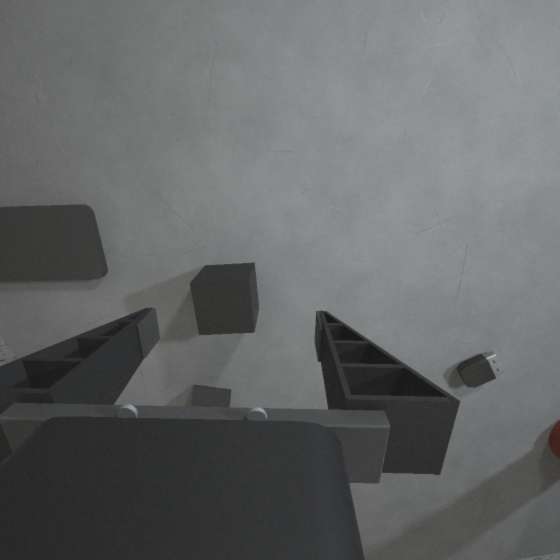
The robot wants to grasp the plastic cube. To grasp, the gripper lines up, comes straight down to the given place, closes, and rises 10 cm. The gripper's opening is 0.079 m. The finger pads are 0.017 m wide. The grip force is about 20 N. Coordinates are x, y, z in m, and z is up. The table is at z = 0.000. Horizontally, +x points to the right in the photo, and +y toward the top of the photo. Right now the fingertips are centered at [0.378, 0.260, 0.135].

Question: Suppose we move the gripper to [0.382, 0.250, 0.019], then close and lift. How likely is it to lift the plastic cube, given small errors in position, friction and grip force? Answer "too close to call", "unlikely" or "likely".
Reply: unlikely

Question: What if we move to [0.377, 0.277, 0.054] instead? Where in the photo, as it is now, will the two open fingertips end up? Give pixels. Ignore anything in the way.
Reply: [197, 249] and [303, 250]

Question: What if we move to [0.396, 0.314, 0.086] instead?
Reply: [208, 202] and [341, 204]

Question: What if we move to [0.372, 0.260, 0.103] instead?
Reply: [168, 297] and [299, 300]

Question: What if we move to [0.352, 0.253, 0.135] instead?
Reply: [109, 335] and [263, 338]
